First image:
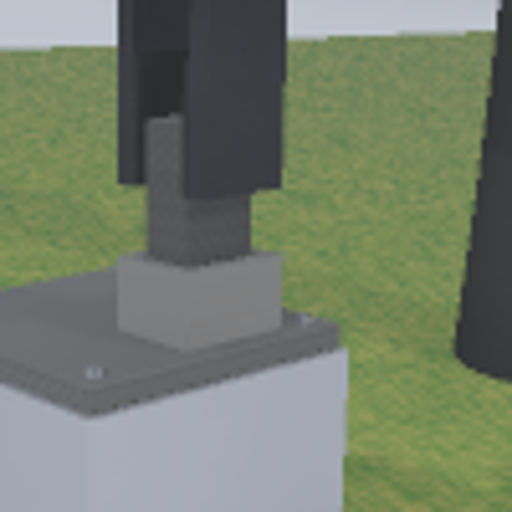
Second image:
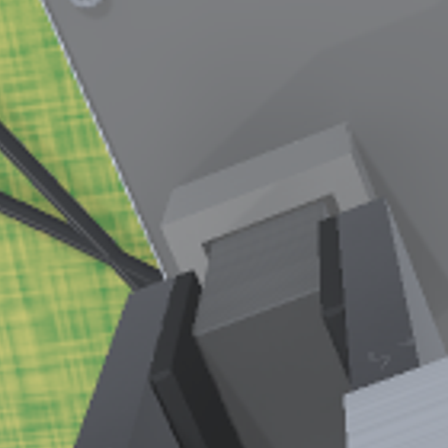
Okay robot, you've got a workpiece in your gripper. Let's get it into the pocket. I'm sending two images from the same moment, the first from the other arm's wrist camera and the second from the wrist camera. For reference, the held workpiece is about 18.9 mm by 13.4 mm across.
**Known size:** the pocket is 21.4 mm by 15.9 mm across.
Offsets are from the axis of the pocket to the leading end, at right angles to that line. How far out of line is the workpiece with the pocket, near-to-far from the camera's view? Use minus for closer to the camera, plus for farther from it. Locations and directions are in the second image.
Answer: -1 mm
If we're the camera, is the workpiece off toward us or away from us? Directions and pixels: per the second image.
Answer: toward us
